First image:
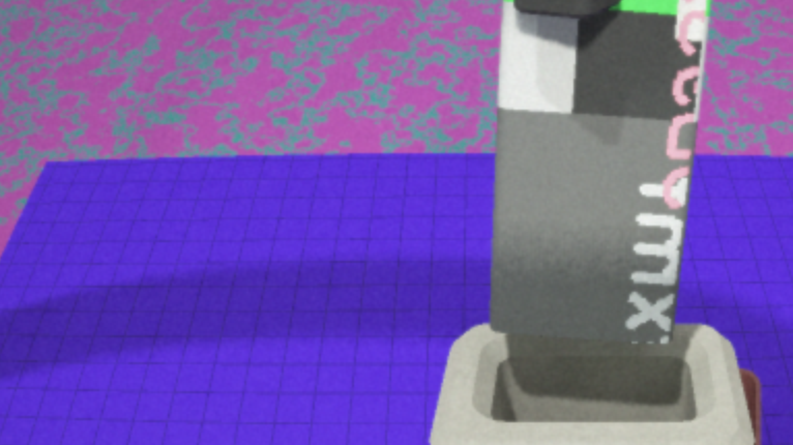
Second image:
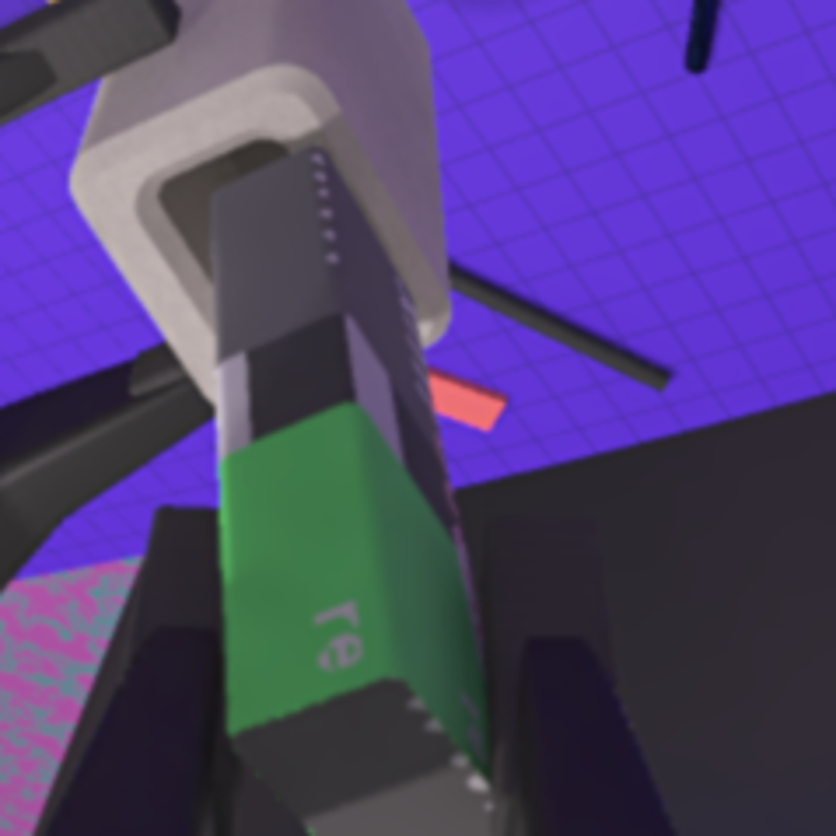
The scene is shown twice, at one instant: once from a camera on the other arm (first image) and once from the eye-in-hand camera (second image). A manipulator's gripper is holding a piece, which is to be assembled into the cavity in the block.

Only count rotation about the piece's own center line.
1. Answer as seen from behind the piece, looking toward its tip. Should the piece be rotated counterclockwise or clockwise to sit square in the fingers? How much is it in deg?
Clockwise, 27°
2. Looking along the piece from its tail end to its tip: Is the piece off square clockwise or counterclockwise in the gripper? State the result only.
Counterclockwise
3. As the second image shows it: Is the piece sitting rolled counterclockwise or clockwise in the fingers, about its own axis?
Counterclockwise
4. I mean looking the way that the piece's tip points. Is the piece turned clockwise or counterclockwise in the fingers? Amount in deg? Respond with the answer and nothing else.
Counterclockwise, 27°
